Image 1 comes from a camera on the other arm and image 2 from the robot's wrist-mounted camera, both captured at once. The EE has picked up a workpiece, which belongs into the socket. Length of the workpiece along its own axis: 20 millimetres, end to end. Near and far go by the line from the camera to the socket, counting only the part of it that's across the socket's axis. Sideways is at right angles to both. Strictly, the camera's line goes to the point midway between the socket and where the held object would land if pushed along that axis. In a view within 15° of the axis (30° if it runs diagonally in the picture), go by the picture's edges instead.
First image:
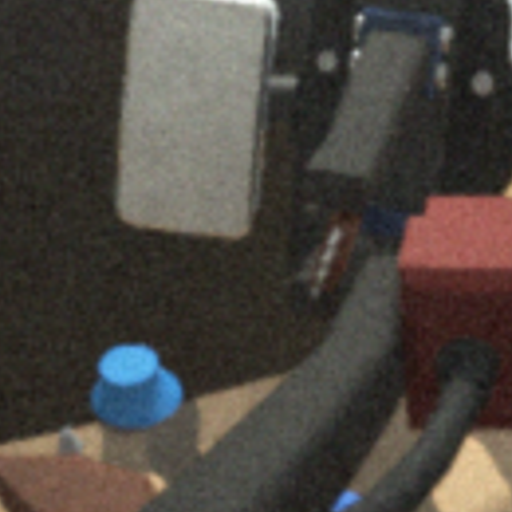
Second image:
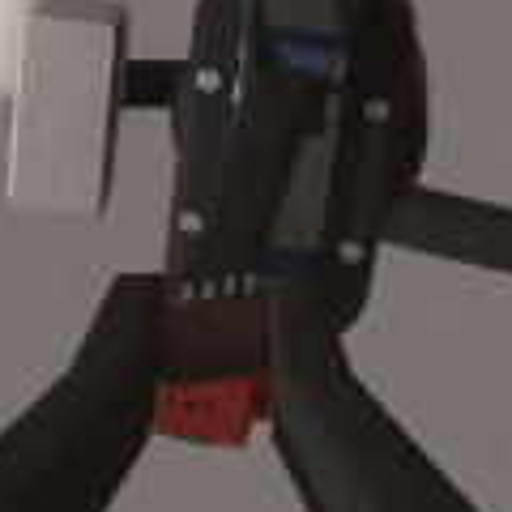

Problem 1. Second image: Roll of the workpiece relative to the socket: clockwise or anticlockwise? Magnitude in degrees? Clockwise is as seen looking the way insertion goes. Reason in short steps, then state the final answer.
Across its leading end, its midline runs from (185, 287) to (253, 275)
Matched to the socket, that would run from (184, 277) to (253, 285)
So it's rolled about 19° anticlockwise
Answer: 19 degrees anticlockwise
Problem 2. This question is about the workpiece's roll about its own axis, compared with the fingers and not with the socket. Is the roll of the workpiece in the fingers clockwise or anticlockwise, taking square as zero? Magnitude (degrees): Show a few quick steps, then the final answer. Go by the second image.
Across its leading end, its midline runs from (185, 287) to (253, 275)
Square in the fingers, that would run from (184, 281) to (253, 281)
So it's rolled about 12° anticlockwise
Answer: 12 degrees anticlockwise
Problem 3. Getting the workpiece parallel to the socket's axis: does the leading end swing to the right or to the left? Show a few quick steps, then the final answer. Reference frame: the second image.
Leading end at (219, 281)
10 mm back along its center line: (216, 322)
If it were straight, that would be at (201, 319)
The difference has a component of 14.9 px to the right
At about 8.91 px/mm, that's 14.9 / 8.91 = 1.7 mm
Its tail end leans asin(1.7 / 10) = 10° that way, so its leading end points to the left
Answer: right
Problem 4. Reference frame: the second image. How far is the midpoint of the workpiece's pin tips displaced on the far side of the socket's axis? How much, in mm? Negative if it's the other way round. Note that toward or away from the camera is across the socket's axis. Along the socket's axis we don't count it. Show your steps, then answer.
The second image: leading end at (219, 281), socket at (180, 403)
The first image: leading end at (321, 270), socket at (474, 260)
Let g be the gap along the axis, d the offset away from the second image's camera, and s the offset to the right in the second image
s ≈ -1.8 mm
In the second image it looks -15.6 mm out along the axis: 0.59 g + 0.81 d + 0.01 s = -15.6
In the first image it looks -20.4 mm across the axis (right is positive): 0.95 d + 0.3 s = -20.4
Solving: g = 2.3 mm, d = -20.9 mm
Answer: -20.9
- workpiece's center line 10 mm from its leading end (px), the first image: (334, 249)
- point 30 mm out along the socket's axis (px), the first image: (479, 174)
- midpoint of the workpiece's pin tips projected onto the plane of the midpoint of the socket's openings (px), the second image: (222, 274)
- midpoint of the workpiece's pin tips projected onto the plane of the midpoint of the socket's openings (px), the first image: (318, 278)
